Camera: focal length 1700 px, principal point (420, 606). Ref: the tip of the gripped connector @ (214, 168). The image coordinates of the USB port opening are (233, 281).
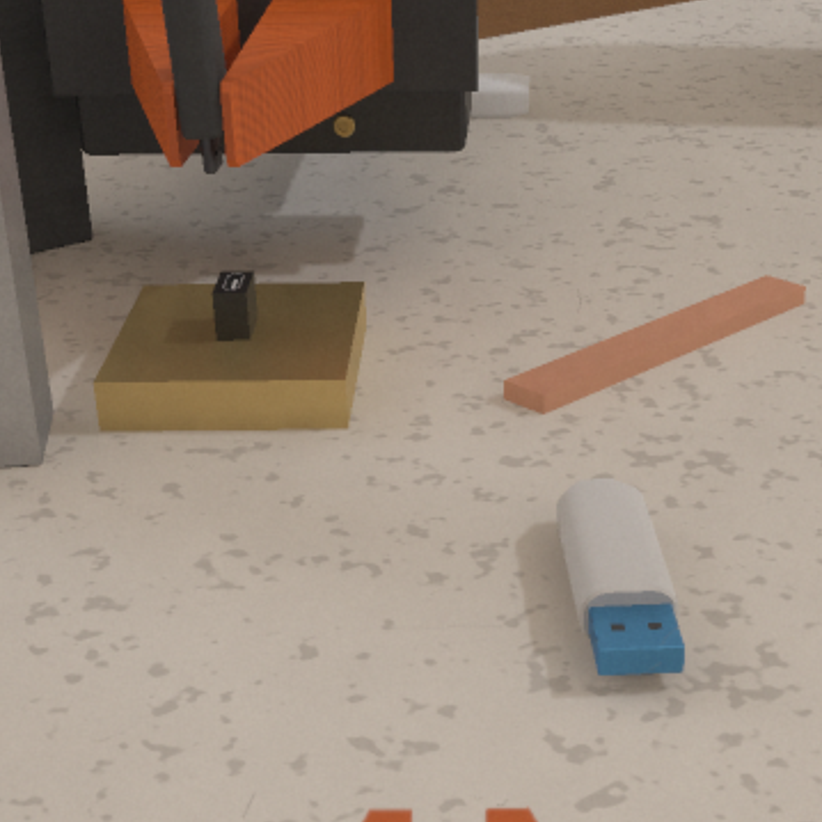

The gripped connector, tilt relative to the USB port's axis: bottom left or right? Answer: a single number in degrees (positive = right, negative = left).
3
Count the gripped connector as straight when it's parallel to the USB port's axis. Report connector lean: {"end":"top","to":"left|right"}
{"end":"top","to":"left"}
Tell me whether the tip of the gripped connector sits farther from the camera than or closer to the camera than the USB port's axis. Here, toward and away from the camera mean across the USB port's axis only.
Closer
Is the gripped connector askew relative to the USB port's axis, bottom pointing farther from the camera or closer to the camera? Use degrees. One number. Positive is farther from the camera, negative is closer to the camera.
-2
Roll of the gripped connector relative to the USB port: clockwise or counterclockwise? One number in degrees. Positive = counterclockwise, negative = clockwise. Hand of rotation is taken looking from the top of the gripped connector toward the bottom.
-2
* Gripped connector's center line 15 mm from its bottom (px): (201, 86)
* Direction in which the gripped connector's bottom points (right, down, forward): [0.09, 0.87, 0.49]
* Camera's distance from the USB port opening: 34.0 cm
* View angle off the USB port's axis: 71°
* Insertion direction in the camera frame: [0.03, 0.86, 0.51]
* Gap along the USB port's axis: 23.3 mm
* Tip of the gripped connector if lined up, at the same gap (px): (223, 162)
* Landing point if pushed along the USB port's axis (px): (224, 288)
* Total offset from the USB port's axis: 4.0 mm
